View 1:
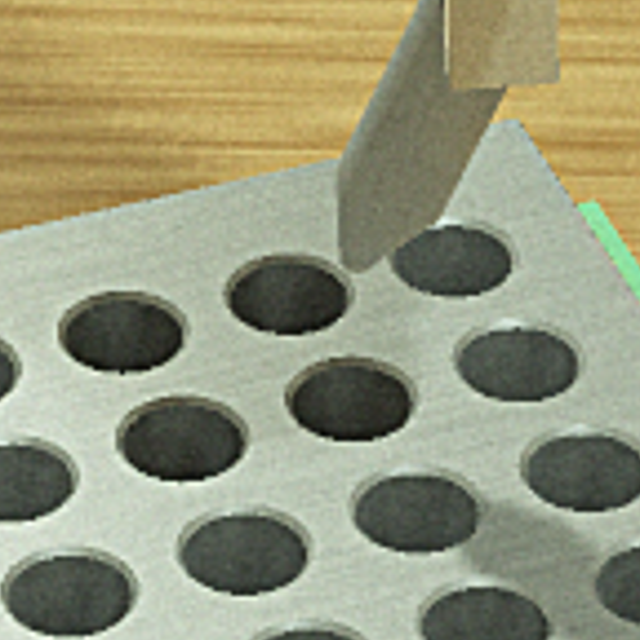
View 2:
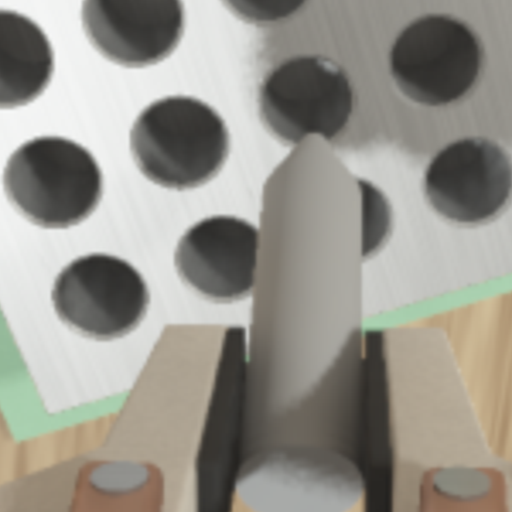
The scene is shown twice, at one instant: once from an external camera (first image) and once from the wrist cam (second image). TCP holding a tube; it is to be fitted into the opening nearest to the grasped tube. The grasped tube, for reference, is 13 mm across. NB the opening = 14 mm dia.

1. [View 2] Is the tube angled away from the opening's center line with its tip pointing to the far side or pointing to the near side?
Near side
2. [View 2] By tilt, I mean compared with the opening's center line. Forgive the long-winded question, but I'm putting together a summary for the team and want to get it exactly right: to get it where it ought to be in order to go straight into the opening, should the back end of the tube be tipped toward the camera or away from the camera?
Toward
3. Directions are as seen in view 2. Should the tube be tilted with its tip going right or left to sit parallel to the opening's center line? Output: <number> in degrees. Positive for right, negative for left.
-7
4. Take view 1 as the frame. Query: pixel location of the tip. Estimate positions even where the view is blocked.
(352,263)
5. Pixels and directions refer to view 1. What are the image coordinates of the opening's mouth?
(351,398)
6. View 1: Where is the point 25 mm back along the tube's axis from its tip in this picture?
(433,104)
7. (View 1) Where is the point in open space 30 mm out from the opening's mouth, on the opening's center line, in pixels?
(355,193)
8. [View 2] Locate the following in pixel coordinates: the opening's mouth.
(307,103)
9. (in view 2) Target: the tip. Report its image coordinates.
(313,142)
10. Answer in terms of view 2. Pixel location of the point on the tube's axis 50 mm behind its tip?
(301,428)
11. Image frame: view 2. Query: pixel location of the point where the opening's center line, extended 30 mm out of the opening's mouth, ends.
(317,166)
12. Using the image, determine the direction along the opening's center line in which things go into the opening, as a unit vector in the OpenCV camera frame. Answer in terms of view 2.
[-0.07, -0.33, 0.94]
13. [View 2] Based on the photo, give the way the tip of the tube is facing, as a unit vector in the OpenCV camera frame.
[0.01, -0.63, 0.78]
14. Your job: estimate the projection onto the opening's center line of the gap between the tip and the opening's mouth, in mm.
20.0 mm
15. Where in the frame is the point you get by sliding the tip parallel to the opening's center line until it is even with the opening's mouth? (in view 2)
(307,102)
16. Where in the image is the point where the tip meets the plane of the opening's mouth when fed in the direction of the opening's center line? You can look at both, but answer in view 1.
(350,398)
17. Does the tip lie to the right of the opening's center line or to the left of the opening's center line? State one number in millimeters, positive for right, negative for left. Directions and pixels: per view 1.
-0.2
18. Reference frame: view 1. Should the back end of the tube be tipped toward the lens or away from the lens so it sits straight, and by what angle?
Away from the lens, 3°
